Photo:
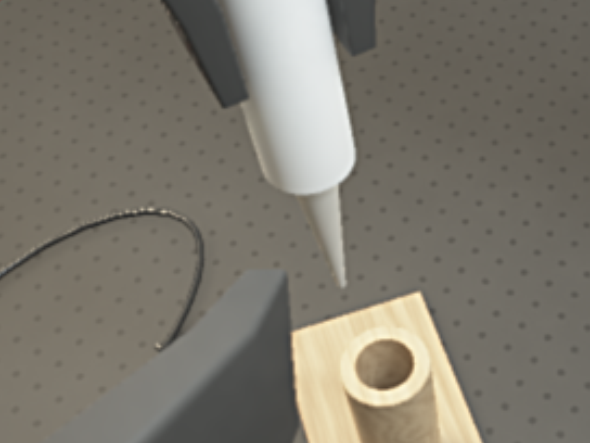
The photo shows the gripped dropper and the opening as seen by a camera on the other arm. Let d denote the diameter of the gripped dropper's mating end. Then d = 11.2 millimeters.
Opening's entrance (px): [384, 364]
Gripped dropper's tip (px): [341, 284]
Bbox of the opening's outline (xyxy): [354, 338, 414, 391]
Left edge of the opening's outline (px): [355, 371]
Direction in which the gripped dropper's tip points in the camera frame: [0.04, 0.55, 0.83]
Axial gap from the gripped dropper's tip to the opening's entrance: 41.7 mm
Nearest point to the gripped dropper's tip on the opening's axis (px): [366, 281]
